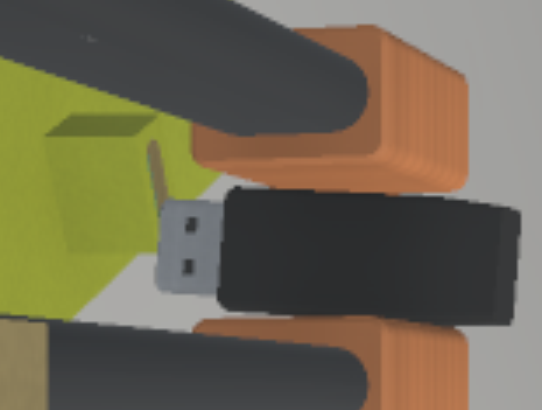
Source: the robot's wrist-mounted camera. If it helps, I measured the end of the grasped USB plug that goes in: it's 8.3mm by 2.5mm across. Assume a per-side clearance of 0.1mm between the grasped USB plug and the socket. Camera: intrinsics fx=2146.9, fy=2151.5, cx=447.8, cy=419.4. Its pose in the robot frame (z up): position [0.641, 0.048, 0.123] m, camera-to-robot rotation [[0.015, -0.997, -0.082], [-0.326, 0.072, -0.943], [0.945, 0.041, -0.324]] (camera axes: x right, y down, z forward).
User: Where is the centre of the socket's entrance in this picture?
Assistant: [159, 184]
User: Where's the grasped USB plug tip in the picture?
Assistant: [163, 245]
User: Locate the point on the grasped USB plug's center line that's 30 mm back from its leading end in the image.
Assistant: [480, 264]
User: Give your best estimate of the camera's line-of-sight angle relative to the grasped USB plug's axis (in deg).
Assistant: 61 degrees
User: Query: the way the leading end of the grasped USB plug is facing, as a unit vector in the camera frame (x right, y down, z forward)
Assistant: [-0.93, -0.08, 0.37]
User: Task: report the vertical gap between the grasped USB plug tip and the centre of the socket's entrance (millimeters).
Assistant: 4 mm
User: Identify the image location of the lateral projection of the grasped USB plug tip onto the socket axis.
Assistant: [196, 184]
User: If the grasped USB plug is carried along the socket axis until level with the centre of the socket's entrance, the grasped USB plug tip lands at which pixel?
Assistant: [125, 244]
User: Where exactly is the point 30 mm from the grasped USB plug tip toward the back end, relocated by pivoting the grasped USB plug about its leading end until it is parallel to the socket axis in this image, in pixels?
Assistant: [487, 250]
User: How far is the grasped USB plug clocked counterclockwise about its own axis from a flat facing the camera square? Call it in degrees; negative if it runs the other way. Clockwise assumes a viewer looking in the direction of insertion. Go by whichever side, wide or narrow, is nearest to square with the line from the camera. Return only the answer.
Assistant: -3
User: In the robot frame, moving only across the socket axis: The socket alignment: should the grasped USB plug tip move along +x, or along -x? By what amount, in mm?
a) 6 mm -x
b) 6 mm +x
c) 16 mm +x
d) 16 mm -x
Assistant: b
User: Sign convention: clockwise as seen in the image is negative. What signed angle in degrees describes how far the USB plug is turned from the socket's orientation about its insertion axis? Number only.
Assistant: -28
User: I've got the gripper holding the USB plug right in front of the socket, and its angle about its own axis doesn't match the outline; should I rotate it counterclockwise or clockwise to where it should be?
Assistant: Rotate it 28° counterclockwise.
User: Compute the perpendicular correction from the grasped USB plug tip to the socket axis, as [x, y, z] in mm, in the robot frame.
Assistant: [5.5, -6.6, 0.0]
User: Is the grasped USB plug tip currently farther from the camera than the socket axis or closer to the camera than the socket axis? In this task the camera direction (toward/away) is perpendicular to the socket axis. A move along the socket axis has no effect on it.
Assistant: Closer
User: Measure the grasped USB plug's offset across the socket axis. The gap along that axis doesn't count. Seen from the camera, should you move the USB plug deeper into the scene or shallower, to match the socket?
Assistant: Deeper
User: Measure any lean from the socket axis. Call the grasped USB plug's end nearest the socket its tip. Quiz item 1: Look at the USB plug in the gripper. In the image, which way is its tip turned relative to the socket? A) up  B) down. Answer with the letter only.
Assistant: A
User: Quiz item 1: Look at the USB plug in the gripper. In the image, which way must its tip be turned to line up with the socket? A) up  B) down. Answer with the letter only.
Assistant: B
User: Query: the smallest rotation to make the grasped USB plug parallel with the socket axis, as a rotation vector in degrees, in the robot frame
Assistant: [3, 2, 0]
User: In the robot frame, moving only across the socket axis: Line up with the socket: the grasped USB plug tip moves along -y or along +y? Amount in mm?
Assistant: -y, 7 mm
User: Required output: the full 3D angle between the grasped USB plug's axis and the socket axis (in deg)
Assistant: 4 degrees
